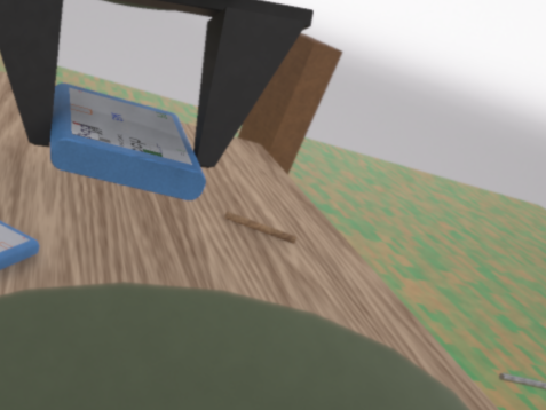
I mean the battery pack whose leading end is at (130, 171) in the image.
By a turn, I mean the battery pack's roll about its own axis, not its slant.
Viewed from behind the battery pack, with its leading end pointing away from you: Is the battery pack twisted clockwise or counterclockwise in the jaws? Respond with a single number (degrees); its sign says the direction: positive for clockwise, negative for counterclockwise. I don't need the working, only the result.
-7

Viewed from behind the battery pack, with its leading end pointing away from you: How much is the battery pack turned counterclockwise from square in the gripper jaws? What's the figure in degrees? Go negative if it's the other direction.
+7

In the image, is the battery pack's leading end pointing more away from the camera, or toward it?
toward

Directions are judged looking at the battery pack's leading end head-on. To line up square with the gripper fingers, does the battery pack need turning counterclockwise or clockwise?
counterclockwise

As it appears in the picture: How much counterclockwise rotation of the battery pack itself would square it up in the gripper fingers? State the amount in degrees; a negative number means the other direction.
+7
